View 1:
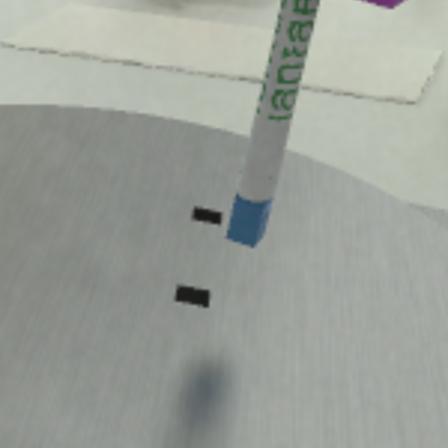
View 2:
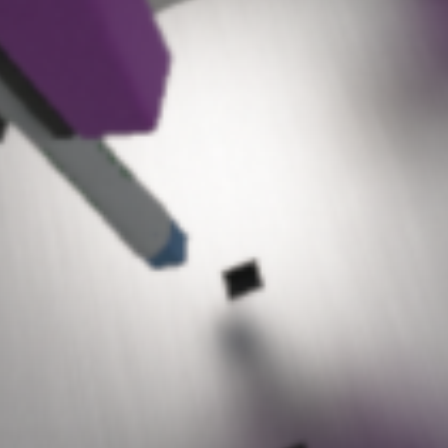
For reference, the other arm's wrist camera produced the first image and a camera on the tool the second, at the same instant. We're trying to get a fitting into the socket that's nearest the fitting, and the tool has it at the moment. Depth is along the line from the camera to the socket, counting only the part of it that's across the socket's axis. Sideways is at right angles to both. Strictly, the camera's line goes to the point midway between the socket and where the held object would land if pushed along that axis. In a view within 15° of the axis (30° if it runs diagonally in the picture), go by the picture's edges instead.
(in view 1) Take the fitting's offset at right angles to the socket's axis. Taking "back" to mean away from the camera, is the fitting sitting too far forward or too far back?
too far forward

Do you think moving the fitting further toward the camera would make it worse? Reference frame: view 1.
Yes

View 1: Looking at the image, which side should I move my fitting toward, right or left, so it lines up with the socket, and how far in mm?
Left, 4.8 mm

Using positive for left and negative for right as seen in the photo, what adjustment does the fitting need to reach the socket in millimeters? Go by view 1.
+4.8 mm
